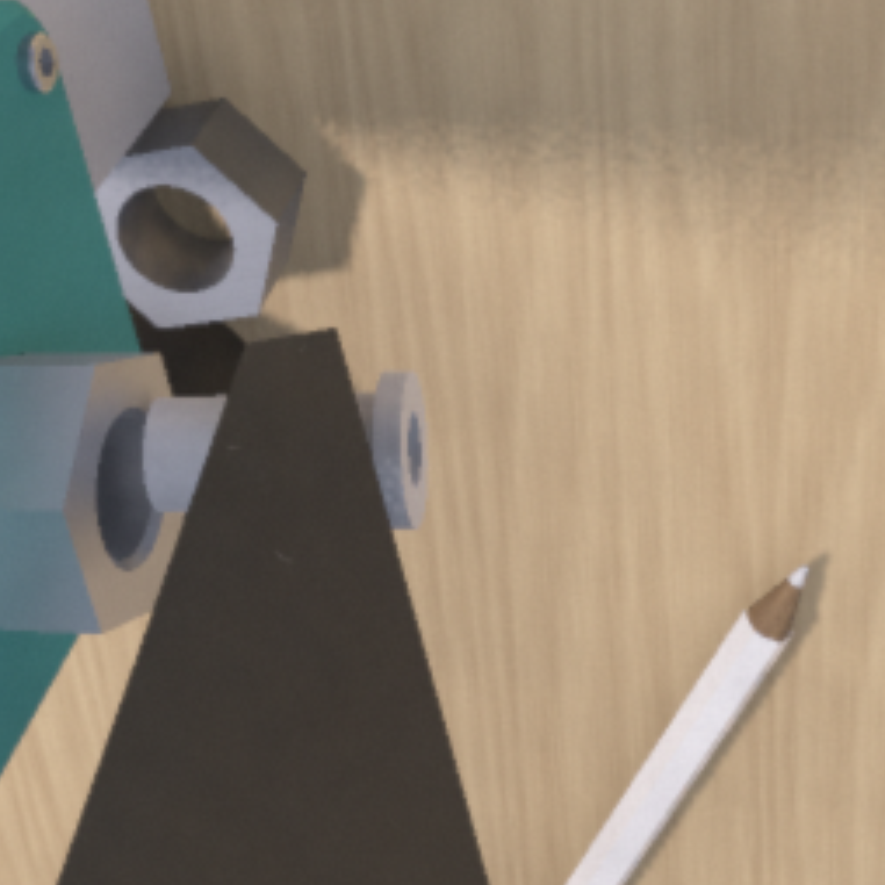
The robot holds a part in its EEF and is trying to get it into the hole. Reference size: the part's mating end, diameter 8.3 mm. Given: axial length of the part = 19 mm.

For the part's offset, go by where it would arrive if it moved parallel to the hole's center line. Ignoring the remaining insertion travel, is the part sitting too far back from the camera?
Yes.
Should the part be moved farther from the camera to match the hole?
No
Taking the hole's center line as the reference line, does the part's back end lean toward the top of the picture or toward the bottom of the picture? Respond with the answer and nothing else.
Up
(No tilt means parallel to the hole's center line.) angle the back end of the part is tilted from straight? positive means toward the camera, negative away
-8°
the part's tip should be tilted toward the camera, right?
no
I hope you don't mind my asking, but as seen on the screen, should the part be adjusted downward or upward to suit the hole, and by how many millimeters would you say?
Downward, 2.5 mm
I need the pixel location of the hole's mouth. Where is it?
(132, 488)
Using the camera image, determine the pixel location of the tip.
(160, 454)
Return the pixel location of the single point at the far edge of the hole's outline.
(161, 488)
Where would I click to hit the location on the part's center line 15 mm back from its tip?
(359, 450)
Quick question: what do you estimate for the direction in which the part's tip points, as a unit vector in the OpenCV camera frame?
[-0.98, 0.06, 0.21]
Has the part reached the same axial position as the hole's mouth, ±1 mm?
Yes
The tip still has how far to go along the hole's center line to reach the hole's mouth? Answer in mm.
0.7 mm
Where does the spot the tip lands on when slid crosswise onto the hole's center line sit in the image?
(141, 488)
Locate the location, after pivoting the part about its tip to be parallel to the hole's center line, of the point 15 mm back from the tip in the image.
(351, 456)
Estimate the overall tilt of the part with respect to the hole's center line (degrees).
8 deg
